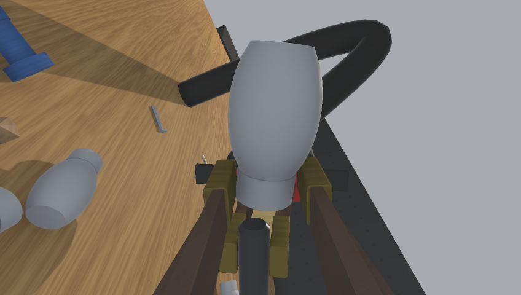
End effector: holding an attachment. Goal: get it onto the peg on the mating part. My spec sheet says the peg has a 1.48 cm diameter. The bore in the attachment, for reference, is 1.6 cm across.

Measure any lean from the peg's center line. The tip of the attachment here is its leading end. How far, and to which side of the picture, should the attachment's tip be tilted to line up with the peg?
5.6° to the right
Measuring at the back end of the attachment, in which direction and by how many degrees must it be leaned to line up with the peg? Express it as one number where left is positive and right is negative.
+5.6°
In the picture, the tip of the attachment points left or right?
left
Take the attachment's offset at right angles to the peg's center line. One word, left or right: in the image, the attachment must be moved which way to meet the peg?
left
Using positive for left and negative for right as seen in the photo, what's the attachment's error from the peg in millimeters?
-4.2 mm
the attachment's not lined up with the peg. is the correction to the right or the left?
to the left
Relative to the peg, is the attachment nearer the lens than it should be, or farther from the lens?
Farther
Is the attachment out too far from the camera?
Yes
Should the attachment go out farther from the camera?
No
